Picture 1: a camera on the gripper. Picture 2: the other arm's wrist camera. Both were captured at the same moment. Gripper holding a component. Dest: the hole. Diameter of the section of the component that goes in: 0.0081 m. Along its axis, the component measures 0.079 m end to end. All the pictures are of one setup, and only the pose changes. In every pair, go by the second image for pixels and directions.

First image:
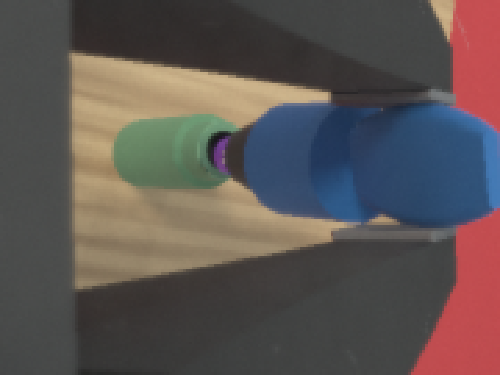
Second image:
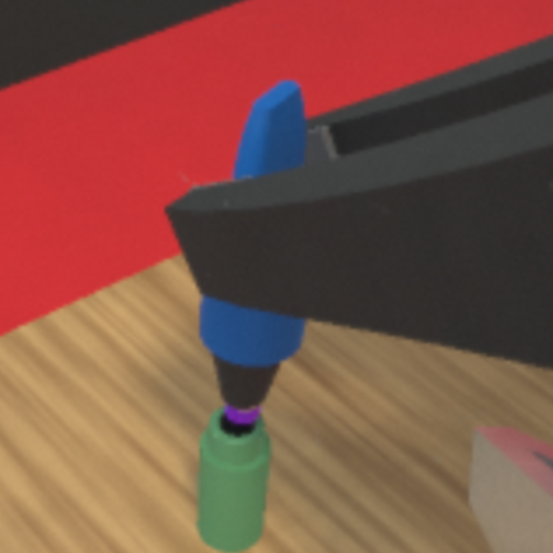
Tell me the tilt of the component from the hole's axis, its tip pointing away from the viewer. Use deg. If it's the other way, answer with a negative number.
-2
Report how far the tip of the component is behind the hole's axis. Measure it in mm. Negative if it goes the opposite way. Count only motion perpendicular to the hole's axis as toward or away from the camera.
0.9
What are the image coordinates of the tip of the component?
(242, 412)
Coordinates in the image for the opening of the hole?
(237, 422)

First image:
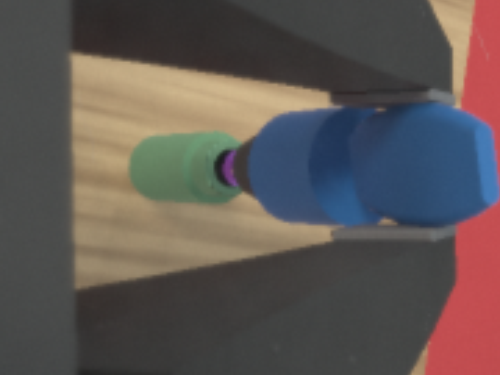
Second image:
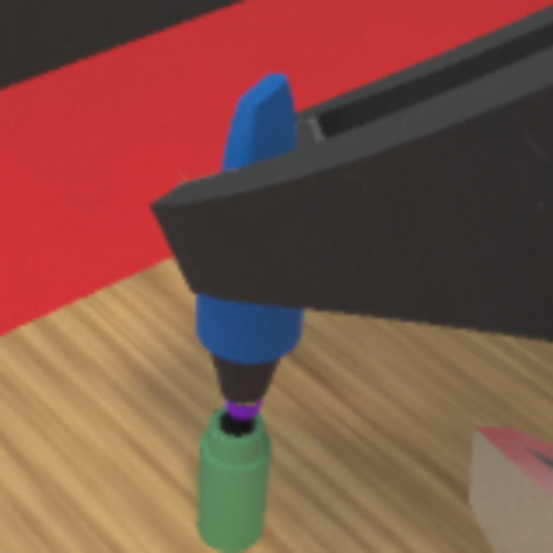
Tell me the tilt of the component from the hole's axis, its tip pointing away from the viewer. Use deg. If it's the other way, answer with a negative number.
0
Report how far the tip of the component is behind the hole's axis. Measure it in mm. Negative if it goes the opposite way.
-0.7
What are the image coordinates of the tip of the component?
(243, 406)
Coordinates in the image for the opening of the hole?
(237, 422)

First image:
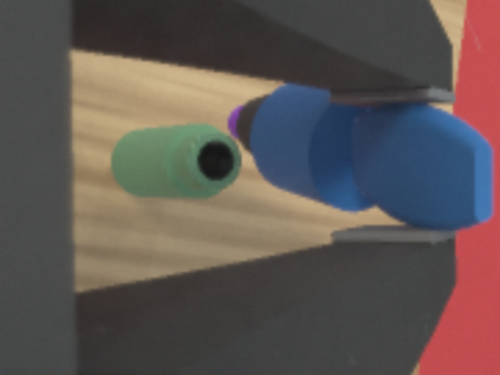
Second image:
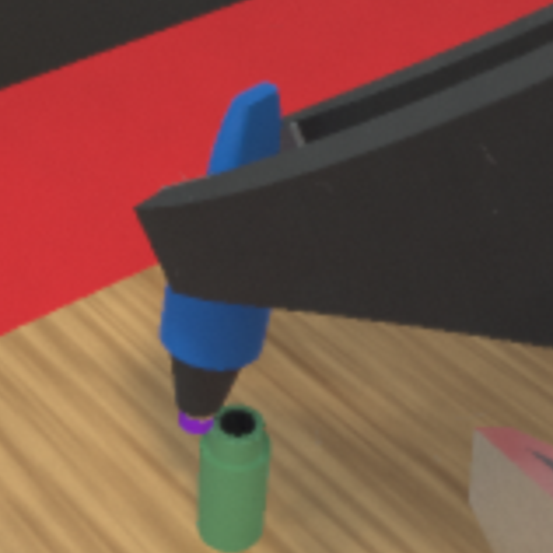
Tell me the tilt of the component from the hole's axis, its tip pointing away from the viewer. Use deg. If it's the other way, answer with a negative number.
-7
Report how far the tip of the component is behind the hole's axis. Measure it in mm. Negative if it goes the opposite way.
-3.0
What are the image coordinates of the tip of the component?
(195, 423)
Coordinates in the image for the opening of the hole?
(237, 422)

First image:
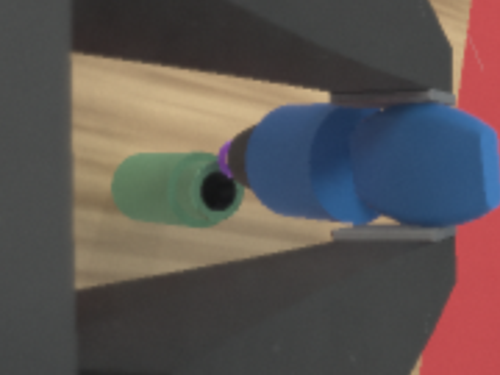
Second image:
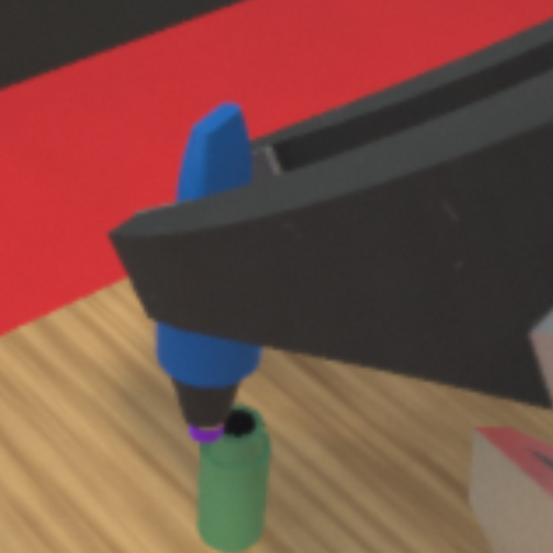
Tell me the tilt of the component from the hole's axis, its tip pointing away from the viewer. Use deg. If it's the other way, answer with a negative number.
-2
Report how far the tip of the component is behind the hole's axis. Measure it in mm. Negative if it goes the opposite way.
-3.5
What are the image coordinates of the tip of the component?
(205, 431)
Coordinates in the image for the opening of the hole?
(237, 422)

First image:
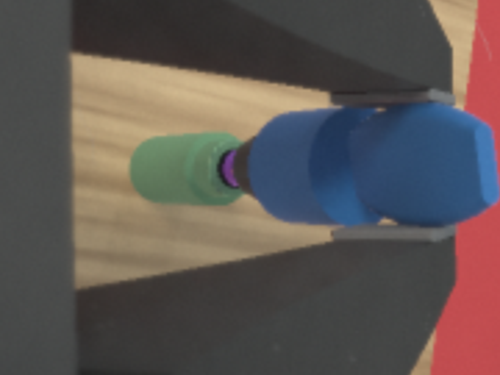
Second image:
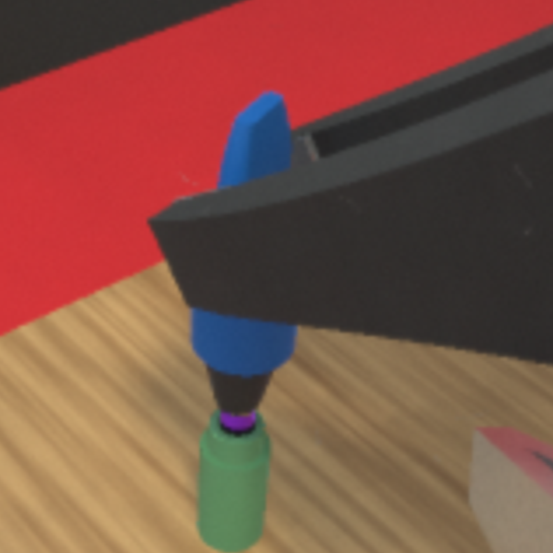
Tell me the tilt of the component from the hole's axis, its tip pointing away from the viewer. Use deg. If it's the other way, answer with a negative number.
0
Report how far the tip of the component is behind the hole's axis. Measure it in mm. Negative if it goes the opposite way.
0.0
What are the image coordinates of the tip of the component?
(237, 417)
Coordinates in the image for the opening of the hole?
(237, 422)

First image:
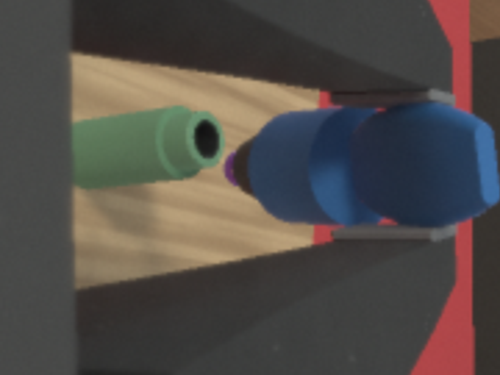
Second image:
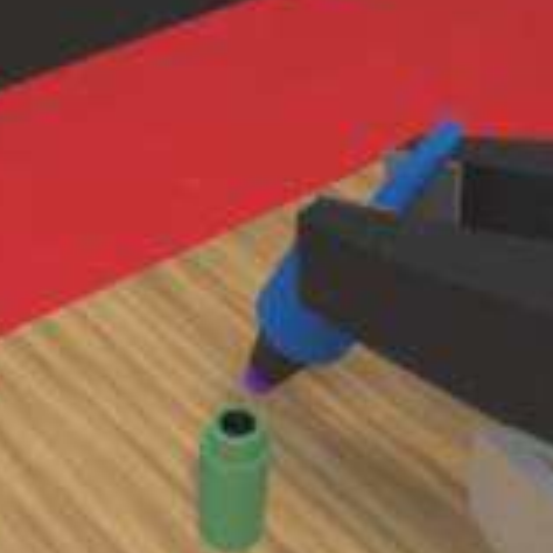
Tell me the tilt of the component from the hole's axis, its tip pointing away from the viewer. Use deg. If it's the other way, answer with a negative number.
10
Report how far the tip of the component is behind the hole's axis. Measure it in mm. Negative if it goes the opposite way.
5.9
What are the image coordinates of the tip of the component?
(259, 379)
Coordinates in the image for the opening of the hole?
(237, 422)
